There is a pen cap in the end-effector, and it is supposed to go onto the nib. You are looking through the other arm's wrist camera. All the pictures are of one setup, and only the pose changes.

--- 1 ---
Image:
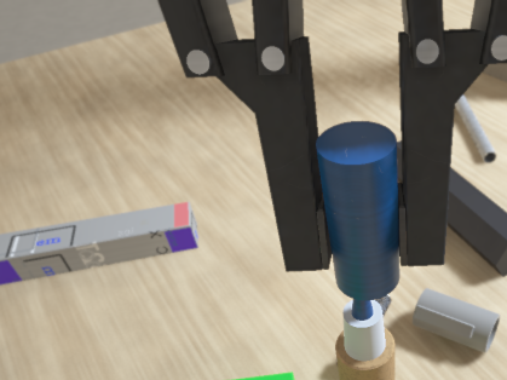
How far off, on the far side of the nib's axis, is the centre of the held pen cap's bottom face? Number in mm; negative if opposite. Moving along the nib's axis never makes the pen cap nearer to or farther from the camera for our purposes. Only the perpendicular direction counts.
-5
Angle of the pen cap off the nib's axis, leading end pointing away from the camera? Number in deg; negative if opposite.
-0.1
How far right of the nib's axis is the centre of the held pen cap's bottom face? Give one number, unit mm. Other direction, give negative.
2

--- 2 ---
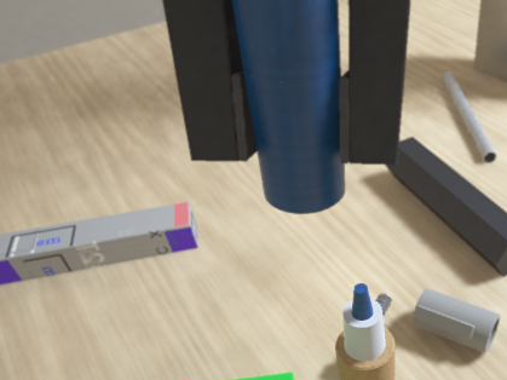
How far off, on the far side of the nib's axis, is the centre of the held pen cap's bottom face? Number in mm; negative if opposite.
-11
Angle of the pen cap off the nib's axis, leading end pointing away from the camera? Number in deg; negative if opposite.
-2.1
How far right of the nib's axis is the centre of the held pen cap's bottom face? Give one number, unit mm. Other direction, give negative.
-11

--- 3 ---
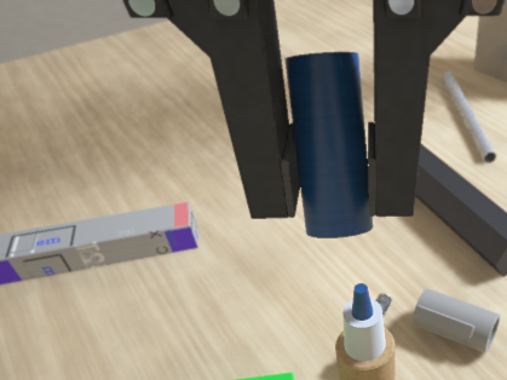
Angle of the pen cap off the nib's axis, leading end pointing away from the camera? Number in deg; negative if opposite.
-28.9
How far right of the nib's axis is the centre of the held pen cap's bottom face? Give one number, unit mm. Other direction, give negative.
-4

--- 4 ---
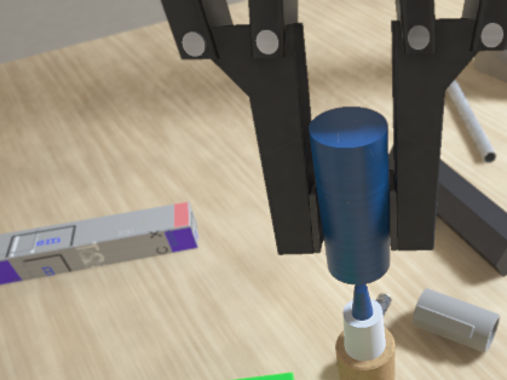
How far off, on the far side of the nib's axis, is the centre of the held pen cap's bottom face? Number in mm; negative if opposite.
0
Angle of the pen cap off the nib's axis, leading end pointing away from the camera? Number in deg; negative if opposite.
0.0
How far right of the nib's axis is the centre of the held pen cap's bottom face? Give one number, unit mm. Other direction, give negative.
0

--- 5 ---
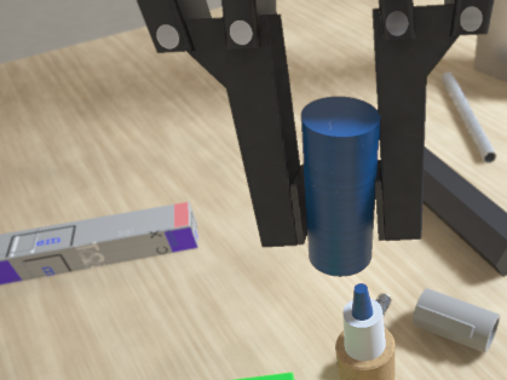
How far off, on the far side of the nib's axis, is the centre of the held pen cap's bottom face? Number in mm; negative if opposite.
2
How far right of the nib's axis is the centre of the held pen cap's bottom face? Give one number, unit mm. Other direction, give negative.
-5

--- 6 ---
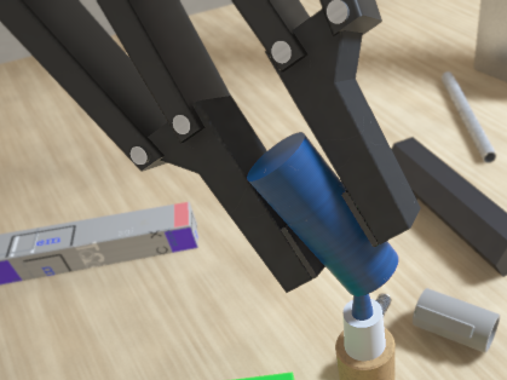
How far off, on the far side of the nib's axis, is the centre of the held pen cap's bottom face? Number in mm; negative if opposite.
-1
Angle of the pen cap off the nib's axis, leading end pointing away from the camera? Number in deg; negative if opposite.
-9.4
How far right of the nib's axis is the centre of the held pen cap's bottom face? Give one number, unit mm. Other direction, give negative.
4

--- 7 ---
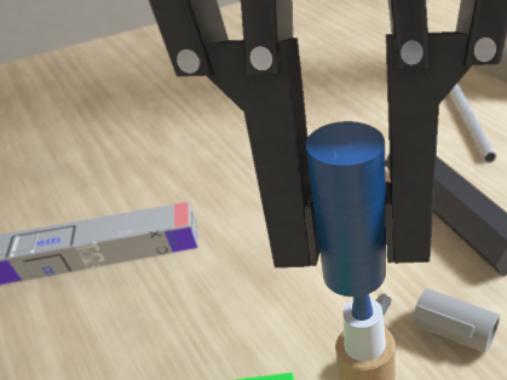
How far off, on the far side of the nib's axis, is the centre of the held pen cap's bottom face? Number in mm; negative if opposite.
-2
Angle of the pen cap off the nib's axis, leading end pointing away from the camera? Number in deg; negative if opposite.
0.9
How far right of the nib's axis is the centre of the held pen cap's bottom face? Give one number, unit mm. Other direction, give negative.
-1

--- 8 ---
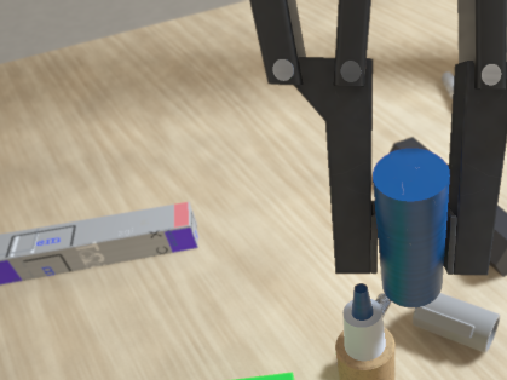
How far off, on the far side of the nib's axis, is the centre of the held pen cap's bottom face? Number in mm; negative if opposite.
0
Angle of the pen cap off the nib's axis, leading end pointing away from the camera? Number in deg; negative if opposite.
7.4
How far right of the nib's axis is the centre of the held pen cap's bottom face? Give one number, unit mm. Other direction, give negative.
15
